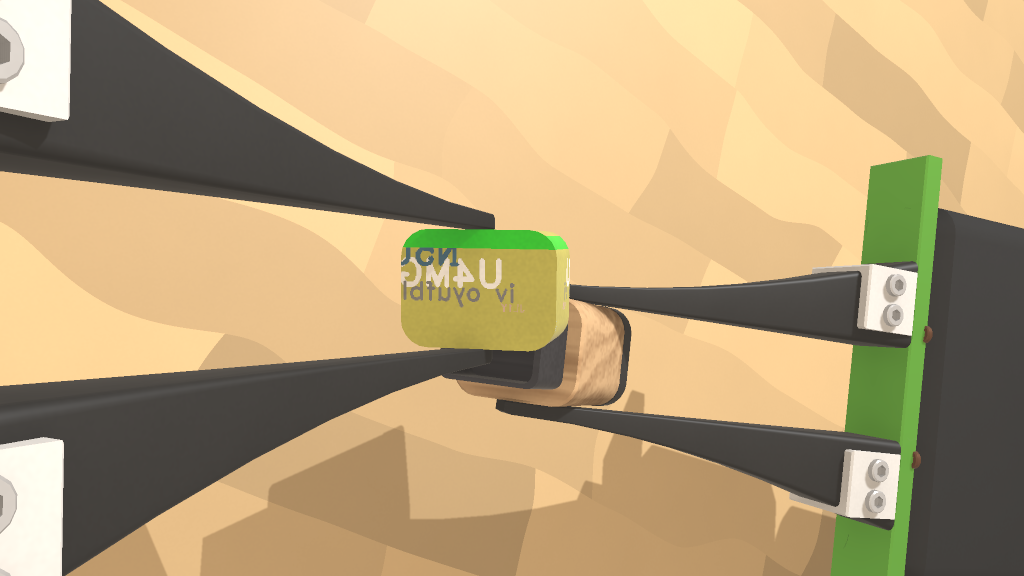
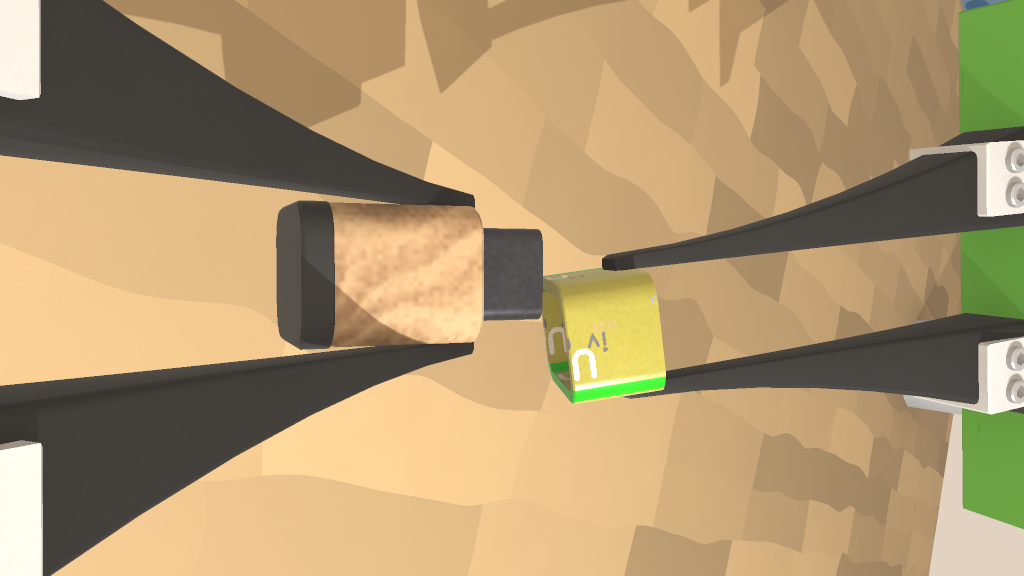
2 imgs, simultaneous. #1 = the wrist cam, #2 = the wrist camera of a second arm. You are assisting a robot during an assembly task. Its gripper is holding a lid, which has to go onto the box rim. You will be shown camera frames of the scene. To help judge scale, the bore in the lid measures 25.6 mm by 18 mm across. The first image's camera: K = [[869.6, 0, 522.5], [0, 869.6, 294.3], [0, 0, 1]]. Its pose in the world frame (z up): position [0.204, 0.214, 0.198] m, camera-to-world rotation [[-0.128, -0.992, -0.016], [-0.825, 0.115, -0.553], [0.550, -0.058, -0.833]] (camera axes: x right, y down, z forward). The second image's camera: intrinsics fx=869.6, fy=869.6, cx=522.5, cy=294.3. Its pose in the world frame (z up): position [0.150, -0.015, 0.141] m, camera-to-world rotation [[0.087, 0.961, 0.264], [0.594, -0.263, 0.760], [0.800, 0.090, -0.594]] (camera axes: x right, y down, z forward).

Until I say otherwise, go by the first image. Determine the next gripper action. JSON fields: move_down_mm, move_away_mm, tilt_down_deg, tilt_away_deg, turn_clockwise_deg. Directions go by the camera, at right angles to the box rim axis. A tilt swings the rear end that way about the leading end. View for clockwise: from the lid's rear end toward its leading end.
{"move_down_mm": 12.8, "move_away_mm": 3.0, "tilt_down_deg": -7, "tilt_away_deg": 16, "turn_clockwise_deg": 3}
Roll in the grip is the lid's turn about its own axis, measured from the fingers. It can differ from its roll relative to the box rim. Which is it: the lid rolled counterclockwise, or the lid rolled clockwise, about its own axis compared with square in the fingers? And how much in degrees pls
0°
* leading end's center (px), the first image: (497, 284)
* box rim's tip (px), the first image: (490, 344)
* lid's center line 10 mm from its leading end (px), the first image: (486, 287)
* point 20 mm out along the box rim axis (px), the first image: (441, 339)
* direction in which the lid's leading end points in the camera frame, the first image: [0.19, -0.06, 0.98]
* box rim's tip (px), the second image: (517, 273)
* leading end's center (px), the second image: (554, 337)
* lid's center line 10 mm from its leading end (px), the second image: (603, 329)
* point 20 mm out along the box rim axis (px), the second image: (606, 273)
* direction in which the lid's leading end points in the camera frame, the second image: [-0.98, 0.14, -0.11]
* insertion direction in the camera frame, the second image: [-0.92, 0.01, -0.39]
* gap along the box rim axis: 6.5 mm
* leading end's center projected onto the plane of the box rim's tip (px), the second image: (524, 338)
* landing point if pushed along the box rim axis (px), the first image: (511, 288)
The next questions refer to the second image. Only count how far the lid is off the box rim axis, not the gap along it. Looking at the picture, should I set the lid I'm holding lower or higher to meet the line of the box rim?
higher
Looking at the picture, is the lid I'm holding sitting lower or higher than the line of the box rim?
lower
